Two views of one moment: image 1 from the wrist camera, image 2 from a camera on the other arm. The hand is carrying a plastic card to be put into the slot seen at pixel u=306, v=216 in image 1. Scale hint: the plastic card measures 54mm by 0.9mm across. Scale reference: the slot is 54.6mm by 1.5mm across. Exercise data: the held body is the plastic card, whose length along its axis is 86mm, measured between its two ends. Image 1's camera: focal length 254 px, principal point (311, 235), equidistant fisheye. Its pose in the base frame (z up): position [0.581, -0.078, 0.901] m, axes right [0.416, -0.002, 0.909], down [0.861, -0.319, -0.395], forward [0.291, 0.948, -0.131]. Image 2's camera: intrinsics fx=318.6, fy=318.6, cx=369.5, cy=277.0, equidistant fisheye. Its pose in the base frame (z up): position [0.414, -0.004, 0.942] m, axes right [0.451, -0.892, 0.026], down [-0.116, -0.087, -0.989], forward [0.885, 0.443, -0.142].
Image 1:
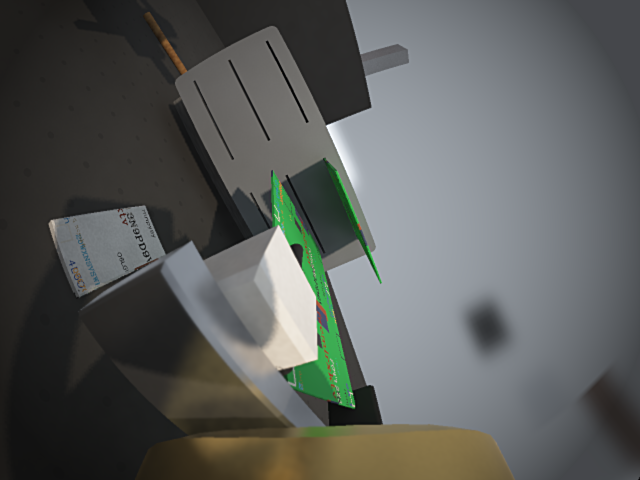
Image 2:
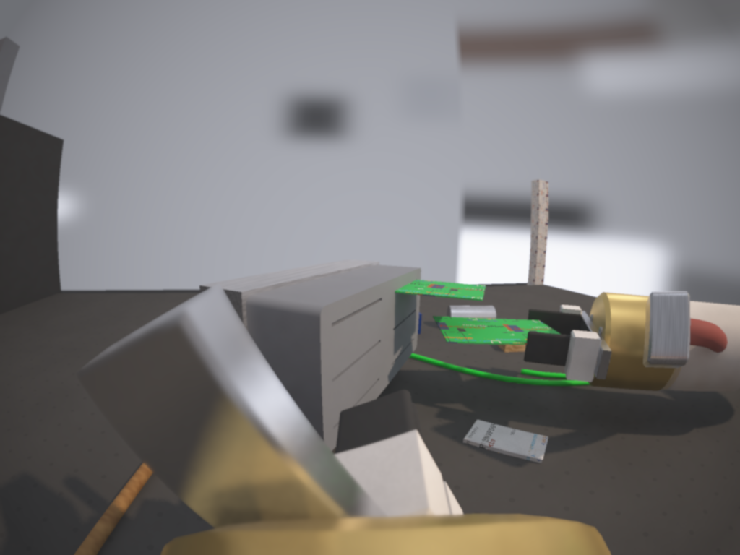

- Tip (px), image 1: (297, 213)
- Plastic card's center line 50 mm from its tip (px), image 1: (312, 300)
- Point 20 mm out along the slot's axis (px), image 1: (307, 228)
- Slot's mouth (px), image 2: (405, 318)
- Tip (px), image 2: (438, 327)
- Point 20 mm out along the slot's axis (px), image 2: (434, 322)
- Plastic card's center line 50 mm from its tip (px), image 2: (510, 330)
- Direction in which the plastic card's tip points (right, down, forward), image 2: [-1.00, -0.07, 0.03]
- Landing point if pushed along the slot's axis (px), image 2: (401, 323)
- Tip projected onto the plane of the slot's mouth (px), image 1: (298, 200)
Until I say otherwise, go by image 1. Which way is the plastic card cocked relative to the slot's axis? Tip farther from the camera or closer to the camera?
Closer
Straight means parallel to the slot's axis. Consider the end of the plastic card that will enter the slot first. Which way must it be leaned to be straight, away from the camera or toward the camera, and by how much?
Away from the camera, 19°
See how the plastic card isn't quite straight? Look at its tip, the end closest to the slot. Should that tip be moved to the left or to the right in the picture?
Right
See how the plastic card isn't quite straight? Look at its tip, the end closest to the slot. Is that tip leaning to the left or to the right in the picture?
Left
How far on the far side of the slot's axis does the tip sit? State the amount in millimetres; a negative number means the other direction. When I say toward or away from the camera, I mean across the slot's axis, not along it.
-9.5
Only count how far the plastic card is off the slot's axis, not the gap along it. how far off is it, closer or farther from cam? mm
closer, 9.5 mm
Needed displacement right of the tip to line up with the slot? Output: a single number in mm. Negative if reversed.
4.6
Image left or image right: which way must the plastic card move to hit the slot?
Image right
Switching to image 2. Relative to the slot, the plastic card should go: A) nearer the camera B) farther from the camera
B
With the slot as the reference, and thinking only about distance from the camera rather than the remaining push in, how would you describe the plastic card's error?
Closer to the camera than the target
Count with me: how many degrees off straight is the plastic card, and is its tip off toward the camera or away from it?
20 degrees, toward the camera.
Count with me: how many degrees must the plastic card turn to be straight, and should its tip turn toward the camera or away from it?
20 degrees, away from the camera.
